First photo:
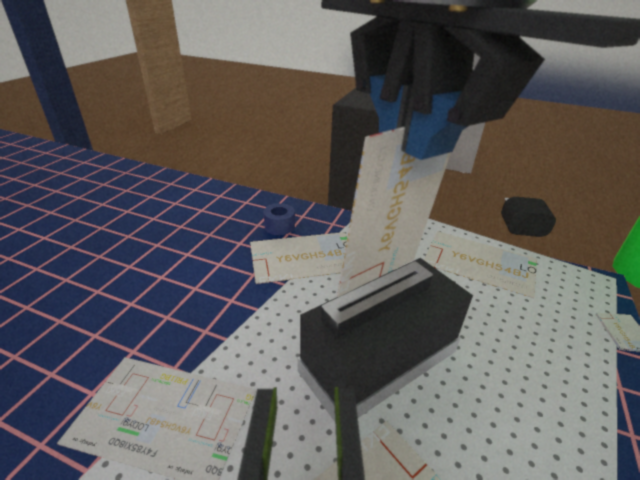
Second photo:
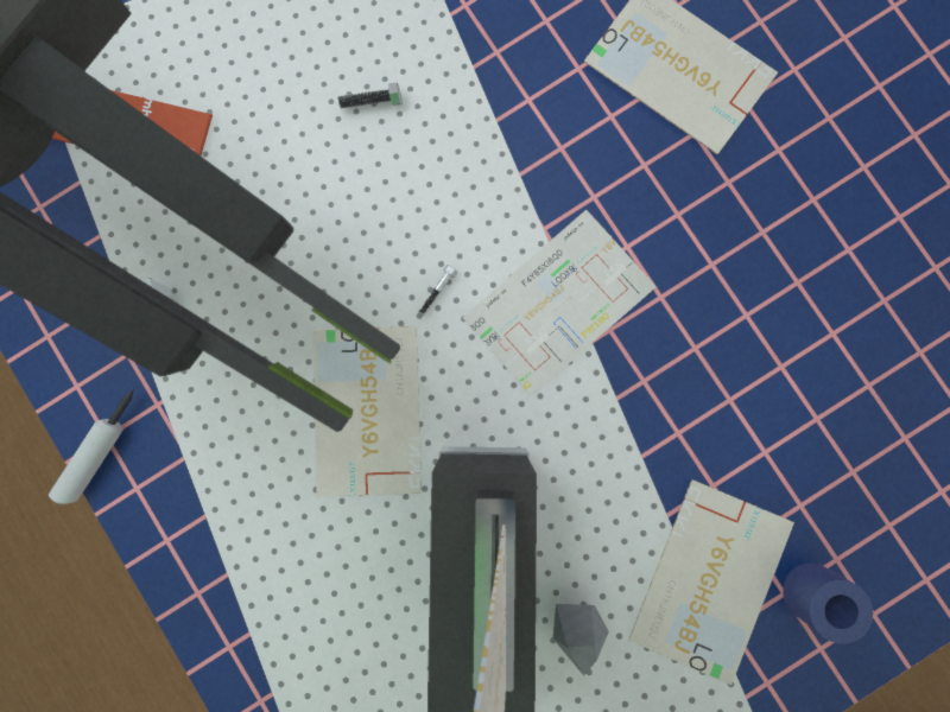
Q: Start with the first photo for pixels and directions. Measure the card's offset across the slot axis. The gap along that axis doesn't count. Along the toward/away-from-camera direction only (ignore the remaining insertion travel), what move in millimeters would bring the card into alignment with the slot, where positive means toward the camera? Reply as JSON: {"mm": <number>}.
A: {"mm": 2}
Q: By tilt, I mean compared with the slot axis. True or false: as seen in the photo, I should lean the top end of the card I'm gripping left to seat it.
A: True
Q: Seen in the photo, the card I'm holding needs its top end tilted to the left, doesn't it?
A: Yes
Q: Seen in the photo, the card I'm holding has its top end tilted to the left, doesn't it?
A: No
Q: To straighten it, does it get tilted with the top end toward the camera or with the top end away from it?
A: Top away
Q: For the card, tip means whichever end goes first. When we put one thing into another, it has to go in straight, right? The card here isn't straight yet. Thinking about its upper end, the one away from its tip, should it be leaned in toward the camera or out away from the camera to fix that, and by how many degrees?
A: Out away from the camera, 4 degrees.
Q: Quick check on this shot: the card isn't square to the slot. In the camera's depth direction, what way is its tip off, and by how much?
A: Away from the camera, 4°
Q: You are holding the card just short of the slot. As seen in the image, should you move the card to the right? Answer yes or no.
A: Yes
